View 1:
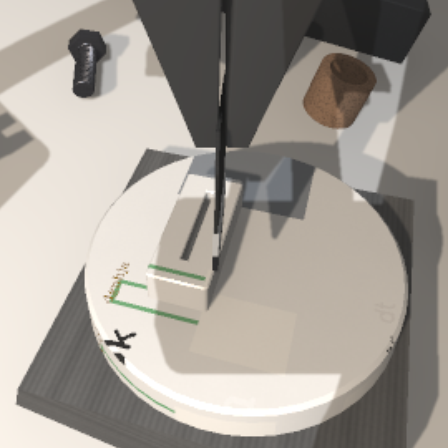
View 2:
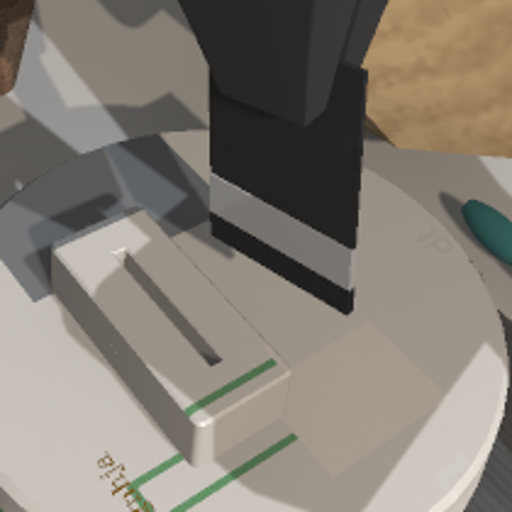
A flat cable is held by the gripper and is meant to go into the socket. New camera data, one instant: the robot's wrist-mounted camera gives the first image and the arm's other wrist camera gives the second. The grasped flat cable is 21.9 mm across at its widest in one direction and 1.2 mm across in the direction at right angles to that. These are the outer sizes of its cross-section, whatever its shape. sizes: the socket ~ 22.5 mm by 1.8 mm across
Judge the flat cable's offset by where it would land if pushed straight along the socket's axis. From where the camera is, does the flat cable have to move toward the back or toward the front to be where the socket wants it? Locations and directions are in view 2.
back

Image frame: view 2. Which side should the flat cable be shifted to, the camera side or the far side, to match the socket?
The far side, 3 mm.

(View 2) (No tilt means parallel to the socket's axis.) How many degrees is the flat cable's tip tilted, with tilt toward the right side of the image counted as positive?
6°

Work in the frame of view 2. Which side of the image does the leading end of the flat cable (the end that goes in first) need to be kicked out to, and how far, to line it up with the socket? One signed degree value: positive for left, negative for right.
6°

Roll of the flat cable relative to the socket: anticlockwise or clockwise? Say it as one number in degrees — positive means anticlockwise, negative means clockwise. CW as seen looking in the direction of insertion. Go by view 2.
11

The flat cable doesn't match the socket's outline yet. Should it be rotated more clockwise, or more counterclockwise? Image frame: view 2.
It should be rotated more clockwise.

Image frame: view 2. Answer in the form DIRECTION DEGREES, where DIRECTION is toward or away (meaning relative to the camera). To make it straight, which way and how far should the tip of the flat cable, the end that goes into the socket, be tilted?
away 4

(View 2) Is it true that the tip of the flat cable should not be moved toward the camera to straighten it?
Yes

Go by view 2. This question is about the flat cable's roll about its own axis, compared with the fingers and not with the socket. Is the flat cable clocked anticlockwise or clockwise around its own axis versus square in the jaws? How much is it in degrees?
6° clockwise

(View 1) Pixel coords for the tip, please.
(219, 234)

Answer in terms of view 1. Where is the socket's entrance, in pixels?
(197, 223)

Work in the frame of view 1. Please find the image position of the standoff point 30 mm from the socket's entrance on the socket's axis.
(196, 130)

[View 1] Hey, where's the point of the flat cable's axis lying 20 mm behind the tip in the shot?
(220, 159)

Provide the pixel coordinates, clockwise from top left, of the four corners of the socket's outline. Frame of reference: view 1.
(206, 191), (213, 192), (187, 259), (180, 258)

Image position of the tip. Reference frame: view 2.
(278, 271)

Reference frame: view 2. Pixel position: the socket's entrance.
(166, 303)

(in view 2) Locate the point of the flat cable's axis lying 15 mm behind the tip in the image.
(280, 174)

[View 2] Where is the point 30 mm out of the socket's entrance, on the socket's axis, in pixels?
(179, 129)

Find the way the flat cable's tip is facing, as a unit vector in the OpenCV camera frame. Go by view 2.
[0.00, 0.85, 0.53]

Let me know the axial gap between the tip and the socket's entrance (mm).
12

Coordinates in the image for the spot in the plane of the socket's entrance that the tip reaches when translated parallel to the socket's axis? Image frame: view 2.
(268, 333)

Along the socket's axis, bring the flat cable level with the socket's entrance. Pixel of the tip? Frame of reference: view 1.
(218, 267)

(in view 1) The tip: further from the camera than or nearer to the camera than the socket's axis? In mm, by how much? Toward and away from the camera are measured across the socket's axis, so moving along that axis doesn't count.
13 mm nearer

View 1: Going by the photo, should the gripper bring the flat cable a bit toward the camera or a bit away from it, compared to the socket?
A bit away from the camera, 13 mm.
